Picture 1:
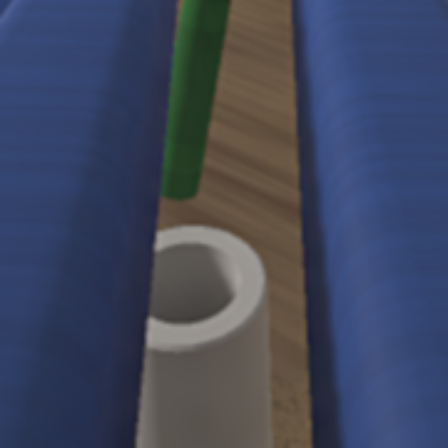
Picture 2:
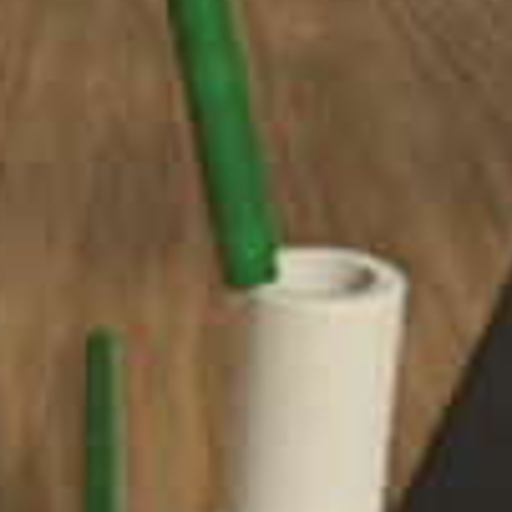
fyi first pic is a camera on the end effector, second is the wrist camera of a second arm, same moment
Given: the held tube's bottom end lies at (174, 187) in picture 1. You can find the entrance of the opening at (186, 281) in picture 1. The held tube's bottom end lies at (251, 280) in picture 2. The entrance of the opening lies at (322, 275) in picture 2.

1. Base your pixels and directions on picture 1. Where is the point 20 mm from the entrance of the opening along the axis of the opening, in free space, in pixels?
(179, 118)
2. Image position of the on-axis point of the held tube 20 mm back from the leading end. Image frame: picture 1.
(202, 27)
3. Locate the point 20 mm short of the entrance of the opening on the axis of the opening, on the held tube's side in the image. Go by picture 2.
(336, 98)
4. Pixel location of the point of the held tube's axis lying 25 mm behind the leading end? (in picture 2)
(204, 45)
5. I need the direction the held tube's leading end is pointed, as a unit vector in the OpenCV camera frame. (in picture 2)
[0.19, 0.90, 0.40]
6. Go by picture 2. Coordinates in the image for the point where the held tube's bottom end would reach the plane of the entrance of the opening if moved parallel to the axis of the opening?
(249, 303)
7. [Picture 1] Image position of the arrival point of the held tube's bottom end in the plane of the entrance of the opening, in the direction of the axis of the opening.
(175, 206)
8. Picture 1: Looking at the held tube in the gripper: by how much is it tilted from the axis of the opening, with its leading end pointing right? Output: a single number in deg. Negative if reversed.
-12
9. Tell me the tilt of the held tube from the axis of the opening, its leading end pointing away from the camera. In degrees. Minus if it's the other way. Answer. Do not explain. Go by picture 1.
-7
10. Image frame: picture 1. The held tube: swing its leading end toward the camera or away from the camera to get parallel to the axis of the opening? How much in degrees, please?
away, 7°
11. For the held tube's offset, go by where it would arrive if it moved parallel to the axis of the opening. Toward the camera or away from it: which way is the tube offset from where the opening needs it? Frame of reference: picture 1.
Away
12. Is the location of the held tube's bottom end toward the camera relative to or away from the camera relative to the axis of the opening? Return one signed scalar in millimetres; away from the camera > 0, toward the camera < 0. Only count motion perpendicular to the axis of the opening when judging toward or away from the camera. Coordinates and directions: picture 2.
-10.0
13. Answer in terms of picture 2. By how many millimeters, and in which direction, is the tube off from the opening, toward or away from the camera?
10.0 mm toward the camera
